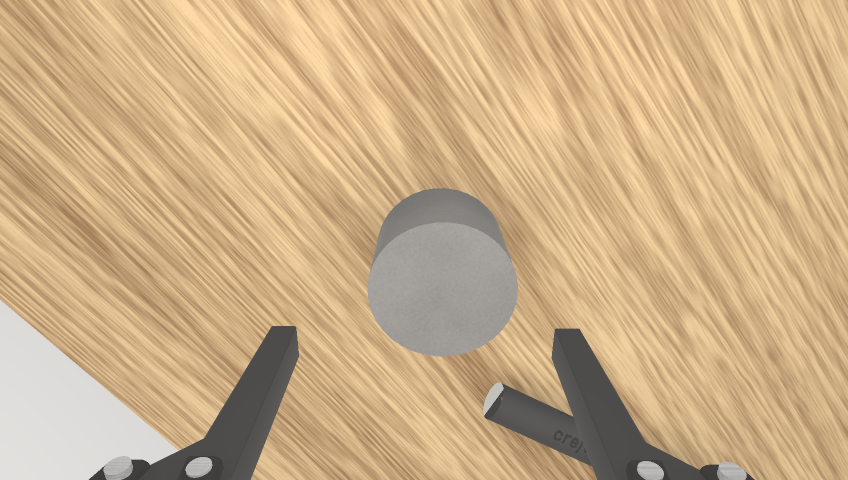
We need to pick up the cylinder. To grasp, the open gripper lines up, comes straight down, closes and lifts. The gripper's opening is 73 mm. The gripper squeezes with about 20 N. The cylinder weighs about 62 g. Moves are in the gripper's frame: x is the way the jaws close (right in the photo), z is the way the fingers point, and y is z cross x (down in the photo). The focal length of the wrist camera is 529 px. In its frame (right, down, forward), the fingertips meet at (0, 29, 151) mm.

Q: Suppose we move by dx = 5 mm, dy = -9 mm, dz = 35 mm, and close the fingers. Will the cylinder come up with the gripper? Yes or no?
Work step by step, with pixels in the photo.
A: Open fingertips: (332, 263) and (546, 265)
Their height above the table: 25 mm
Way in: clear.
The fingers overlap it by 12 mm from their tips.
Width at the pads: 47 mm
Once gripped, the pads press on it head-on.
Weight: about 62 g
Center of mass: (441, 268), 5 mm horizontally from the middle of where it's gripped
The pads can hold that.
Answer: Yes

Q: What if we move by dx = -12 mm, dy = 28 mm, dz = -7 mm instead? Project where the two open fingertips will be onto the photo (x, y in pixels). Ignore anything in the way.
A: (259, 436) and (507, 438)

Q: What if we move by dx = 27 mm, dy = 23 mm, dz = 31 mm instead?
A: (398, 350) and (602, 352)
